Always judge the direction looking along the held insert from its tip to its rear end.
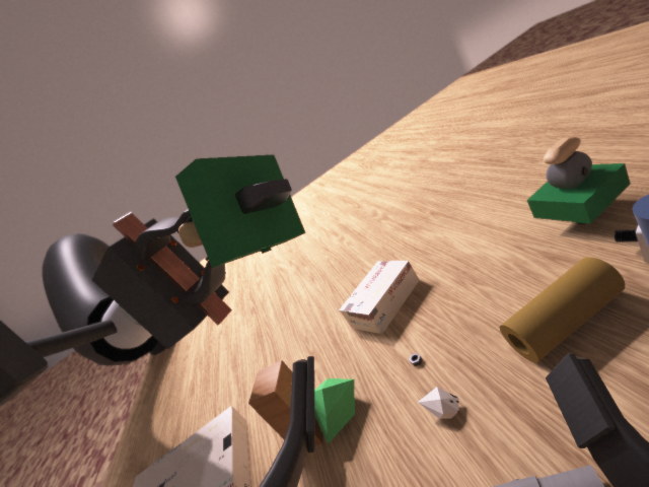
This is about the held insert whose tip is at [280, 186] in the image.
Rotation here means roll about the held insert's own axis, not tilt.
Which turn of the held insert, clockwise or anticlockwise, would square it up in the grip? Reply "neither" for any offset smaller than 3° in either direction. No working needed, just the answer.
Anticlockwise
